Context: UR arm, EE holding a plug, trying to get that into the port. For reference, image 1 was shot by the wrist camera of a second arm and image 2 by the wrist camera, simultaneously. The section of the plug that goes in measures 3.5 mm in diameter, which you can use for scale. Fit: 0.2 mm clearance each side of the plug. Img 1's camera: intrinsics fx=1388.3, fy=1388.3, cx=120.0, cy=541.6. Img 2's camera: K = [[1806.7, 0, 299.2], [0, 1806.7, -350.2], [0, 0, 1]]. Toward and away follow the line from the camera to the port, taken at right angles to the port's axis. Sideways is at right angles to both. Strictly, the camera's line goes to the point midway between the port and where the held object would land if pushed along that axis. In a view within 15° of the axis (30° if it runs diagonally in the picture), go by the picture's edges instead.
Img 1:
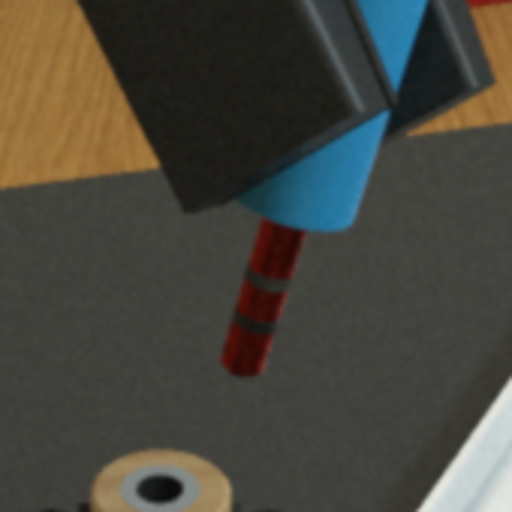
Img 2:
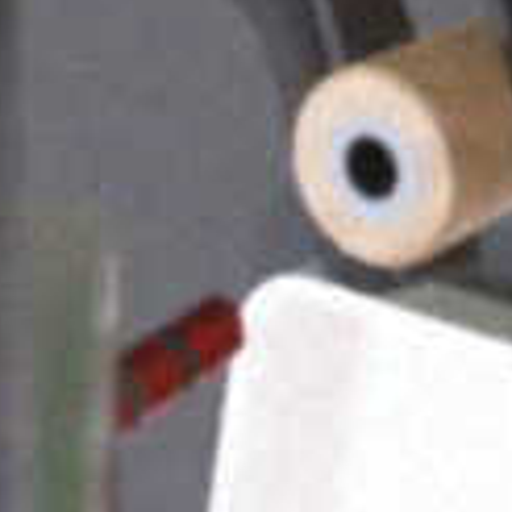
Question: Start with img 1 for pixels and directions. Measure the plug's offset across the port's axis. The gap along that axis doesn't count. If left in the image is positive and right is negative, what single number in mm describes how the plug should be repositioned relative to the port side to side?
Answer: +6 mm

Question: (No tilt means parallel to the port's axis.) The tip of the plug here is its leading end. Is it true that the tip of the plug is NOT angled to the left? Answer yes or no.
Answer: no
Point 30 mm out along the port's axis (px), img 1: (157, 130)
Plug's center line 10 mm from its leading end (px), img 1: (275, 253)
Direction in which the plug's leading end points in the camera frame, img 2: [0.70, -0.22, 0.68]

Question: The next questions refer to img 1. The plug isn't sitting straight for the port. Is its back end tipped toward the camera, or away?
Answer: Away

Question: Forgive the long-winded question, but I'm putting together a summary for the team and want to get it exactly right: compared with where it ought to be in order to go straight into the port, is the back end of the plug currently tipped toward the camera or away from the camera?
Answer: Away
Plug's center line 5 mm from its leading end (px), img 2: (163, 365)
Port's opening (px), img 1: (160, 489)
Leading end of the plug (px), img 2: (232, 320)
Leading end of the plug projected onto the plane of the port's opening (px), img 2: (320, 272)

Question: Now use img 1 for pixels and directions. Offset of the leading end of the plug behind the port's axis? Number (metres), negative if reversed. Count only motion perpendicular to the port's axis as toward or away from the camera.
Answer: 0.005
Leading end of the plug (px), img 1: (239, 370)
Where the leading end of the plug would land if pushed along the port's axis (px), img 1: (236, 456)
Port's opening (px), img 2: (371, 168)

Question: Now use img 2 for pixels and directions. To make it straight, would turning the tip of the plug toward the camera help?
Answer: No

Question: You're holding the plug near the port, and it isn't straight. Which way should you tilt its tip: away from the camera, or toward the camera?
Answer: away
